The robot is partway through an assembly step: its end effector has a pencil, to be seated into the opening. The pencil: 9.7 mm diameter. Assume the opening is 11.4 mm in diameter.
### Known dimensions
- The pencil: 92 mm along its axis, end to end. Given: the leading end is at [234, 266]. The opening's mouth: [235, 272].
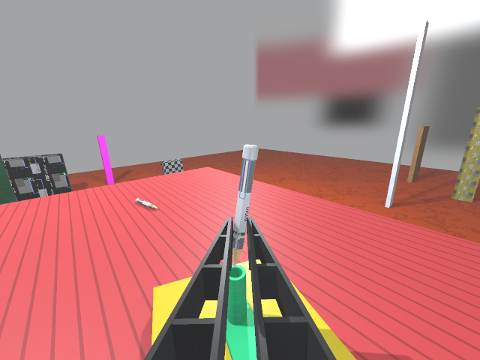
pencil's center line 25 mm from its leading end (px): [238, 237]
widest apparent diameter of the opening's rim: 14 px
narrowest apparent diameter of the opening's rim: 10 px

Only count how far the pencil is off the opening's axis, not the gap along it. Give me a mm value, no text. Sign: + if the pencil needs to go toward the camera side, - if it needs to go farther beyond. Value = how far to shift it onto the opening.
-6

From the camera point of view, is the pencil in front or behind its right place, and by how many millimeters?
In front, 6 mm

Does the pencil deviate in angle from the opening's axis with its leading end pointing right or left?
left

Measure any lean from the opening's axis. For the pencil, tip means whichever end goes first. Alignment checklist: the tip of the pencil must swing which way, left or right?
right
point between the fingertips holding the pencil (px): [240, 225]
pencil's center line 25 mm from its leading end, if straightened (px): [233, 237]
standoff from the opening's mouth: 10 mm
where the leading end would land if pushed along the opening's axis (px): [234, 277]
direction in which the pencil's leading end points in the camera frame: [-0.12, 0.95, 0.27]
